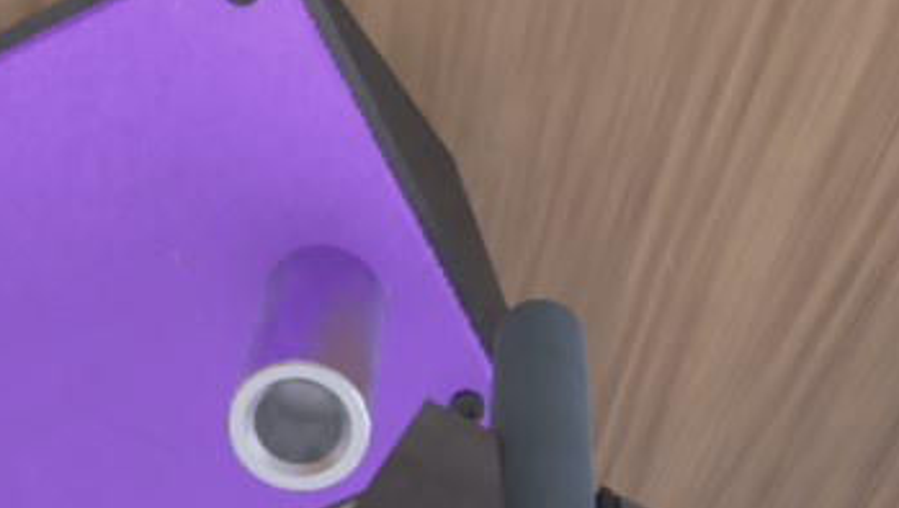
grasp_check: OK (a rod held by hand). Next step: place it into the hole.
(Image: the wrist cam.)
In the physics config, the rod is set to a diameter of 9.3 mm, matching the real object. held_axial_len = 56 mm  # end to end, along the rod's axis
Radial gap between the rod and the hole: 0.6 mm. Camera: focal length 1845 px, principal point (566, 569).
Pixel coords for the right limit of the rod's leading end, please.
(573, 341)
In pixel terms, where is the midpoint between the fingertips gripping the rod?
(536, 488)
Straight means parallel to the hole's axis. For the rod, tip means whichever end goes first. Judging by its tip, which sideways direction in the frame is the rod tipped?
Right
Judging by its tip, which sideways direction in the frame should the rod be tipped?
Left
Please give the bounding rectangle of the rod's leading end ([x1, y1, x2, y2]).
[506, 306, 573, 369]
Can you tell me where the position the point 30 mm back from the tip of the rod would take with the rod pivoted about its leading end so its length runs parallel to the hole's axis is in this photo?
(550, 463)
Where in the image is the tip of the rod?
(539, 338)
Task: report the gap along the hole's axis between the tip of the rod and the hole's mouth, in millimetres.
21.9 mm
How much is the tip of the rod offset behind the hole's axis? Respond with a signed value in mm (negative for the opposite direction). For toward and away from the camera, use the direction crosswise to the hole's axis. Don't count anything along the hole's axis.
-22.2
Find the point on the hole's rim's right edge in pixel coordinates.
(342, 431)
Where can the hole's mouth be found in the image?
(297, 427)
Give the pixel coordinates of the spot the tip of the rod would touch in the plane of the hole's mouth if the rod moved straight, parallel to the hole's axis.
(533, 266)
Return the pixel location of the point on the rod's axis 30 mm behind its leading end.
(539, 462)
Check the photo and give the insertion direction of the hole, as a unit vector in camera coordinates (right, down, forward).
[-0.04, -0.48, 0.88]
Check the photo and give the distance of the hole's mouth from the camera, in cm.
21.9 cm
